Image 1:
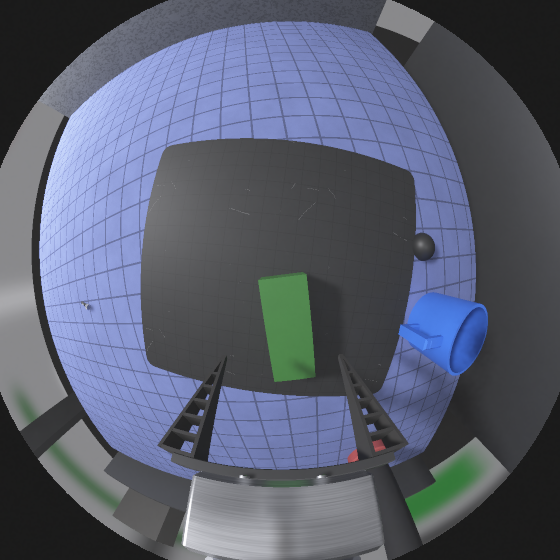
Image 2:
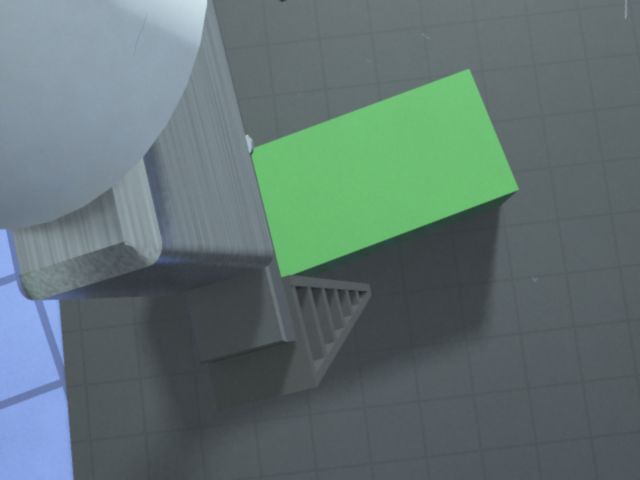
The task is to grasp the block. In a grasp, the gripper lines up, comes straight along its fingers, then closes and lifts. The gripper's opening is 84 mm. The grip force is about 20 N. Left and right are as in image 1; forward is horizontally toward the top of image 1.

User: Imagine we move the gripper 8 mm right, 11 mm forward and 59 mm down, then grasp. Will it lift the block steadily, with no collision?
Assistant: Yes.

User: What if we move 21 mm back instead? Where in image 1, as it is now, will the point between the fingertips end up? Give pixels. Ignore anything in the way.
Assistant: [282, 381]
